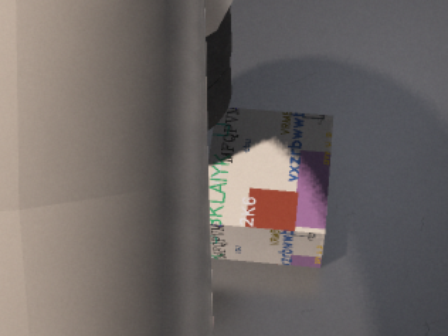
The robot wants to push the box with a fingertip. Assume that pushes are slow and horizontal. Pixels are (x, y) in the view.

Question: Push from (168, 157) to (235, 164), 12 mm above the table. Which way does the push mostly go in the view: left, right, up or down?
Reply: right

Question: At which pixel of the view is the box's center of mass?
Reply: (268, 186)

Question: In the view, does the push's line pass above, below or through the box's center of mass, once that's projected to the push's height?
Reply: Above it

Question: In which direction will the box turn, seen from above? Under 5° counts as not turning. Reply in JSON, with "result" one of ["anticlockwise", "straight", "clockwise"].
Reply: {"result": "clockwise"}
